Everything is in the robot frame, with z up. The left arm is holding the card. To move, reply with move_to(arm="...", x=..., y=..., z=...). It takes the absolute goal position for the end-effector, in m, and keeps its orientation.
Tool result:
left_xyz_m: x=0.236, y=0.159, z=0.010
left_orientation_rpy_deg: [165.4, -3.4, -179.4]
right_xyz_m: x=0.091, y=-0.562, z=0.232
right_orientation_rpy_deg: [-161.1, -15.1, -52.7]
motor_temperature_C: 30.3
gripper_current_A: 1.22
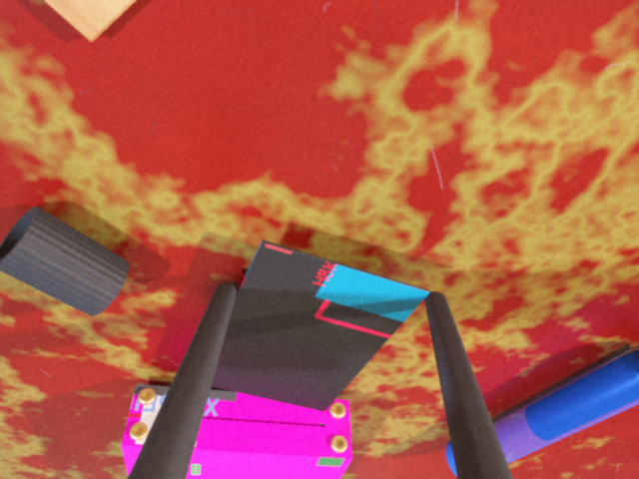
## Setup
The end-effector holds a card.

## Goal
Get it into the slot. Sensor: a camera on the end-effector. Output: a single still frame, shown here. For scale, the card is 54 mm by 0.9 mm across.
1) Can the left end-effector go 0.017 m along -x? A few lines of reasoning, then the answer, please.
Now at x=0.236, y=0.159, z=0.010
Move by x=-0.017, y=0.000, z=0.000
x: 0.236 - 0.017 = 0.219
y: 0.159 + 0.000 = 0.159
z: 0.010 + 0.000 = 0.010
So: move_to(arm="left", x=0.219, y=0.159, z=0.010)
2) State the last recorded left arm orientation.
[165.4, -3.4, -179.4]
